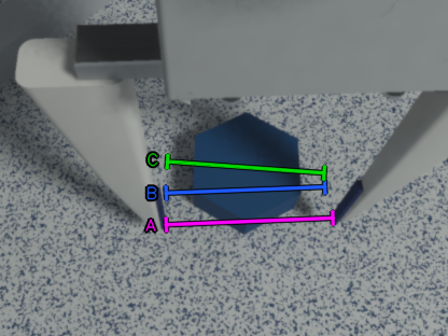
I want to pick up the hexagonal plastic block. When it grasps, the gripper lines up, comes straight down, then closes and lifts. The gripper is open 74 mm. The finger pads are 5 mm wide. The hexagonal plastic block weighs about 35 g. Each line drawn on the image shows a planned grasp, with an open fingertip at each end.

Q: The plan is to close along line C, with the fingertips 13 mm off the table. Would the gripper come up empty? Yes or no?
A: No
